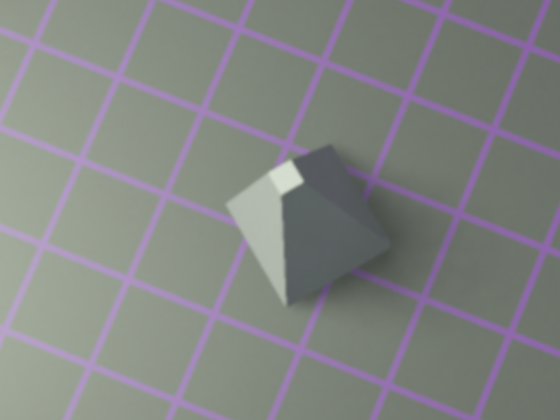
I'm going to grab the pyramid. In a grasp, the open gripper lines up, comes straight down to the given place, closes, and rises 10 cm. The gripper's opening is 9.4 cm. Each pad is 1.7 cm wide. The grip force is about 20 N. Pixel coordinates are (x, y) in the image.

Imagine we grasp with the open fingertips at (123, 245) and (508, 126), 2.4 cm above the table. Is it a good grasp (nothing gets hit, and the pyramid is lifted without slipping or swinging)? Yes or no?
Yes
